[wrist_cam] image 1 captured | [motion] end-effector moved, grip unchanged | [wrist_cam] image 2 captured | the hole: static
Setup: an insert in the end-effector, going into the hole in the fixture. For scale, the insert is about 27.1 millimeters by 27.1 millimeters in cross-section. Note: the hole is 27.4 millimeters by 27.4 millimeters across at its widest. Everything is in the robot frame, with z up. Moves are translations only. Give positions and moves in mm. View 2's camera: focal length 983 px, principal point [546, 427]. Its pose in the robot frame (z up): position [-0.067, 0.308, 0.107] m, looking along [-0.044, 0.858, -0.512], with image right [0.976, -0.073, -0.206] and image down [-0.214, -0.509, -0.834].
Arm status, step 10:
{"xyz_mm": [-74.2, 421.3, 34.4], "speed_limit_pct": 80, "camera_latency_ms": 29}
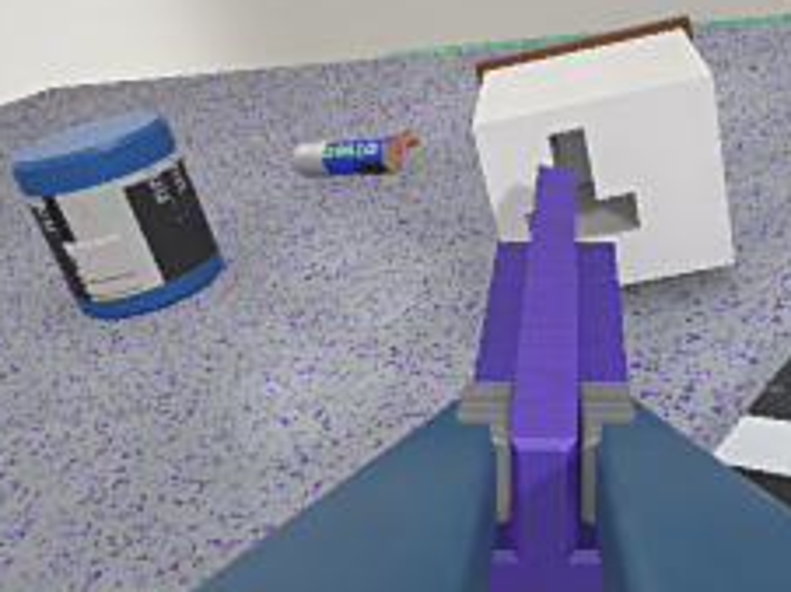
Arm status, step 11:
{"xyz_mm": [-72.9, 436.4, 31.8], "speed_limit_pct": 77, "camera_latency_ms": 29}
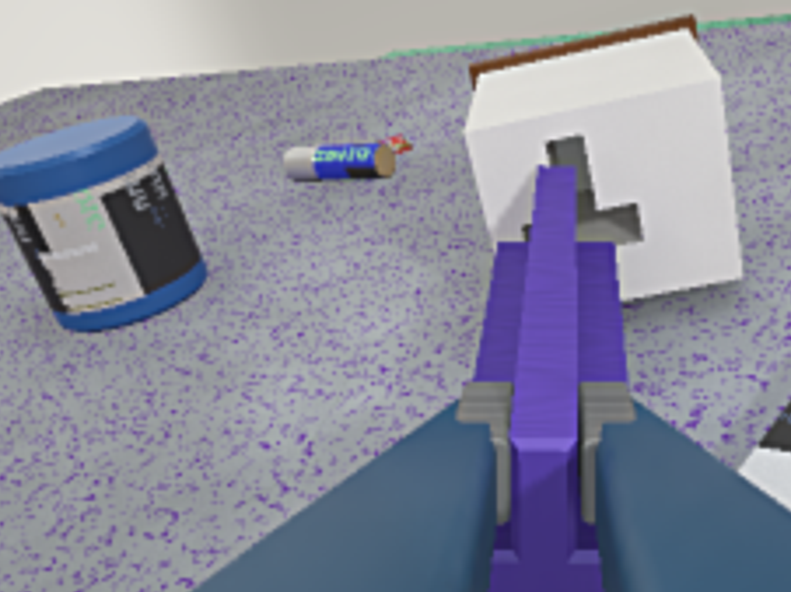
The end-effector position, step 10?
[-74.2, 421.3, 34.4]
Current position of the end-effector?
[-72.9, 436.4, 31.8]
